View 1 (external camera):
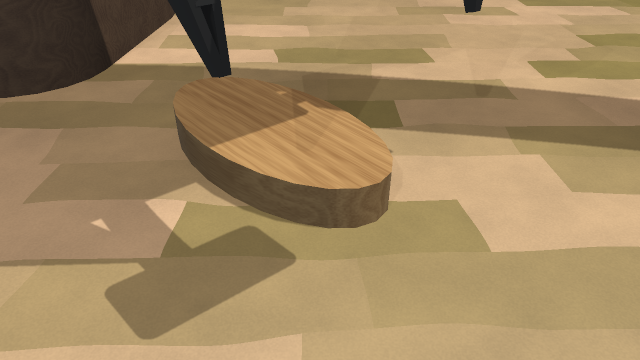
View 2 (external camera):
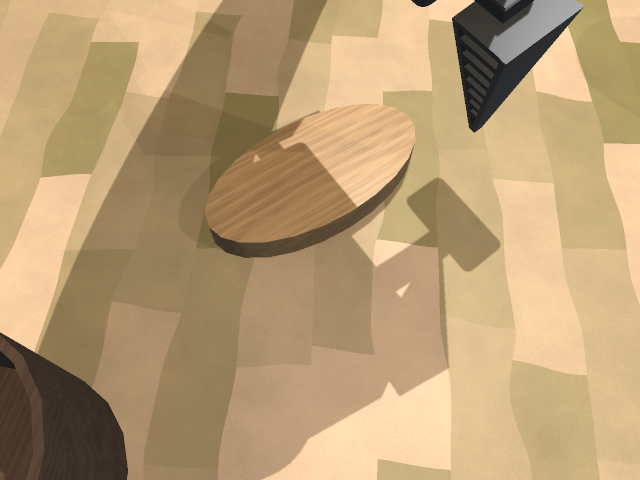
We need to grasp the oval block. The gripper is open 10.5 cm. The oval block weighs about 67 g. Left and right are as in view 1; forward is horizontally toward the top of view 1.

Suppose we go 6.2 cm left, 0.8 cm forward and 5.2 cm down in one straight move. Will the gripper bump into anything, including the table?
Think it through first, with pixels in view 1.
Path of the gripper's tip: (372, 37) to (202, 163)
Height above the table: 6.4 cm to 1.2 cm
After 7.3 cm, a finger hits the oval block at (317, 115).
Answer: Yes.
